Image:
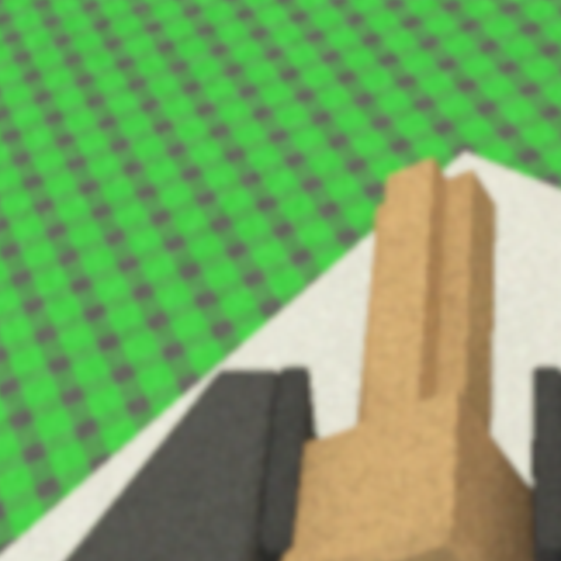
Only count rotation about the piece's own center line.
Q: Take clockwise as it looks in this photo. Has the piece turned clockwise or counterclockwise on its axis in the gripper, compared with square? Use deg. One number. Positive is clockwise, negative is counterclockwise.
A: -27

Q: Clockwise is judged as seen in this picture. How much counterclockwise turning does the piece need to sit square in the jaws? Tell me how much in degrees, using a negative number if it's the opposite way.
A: -27
